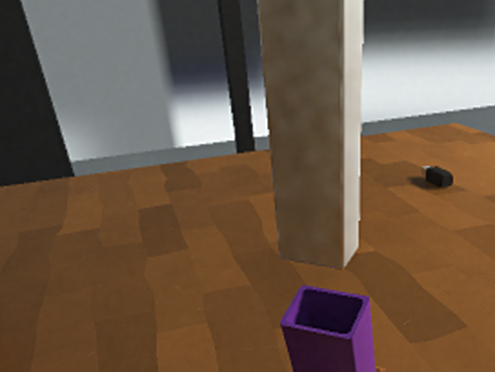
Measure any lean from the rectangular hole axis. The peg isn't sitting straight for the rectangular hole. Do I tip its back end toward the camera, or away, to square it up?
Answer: Toward

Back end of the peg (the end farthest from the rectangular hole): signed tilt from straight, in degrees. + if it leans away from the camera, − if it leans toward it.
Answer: 9°

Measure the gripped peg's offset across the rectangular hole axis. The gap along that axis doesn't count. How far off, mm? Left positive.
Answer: -1 mm

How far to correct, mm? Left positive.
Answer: 1 mm

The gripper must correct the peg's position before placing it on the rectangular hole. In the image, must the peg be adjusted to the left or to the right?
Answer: To the left

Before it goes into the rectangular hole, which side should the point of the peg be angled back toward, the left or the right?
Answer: It should be angled back toward the right.
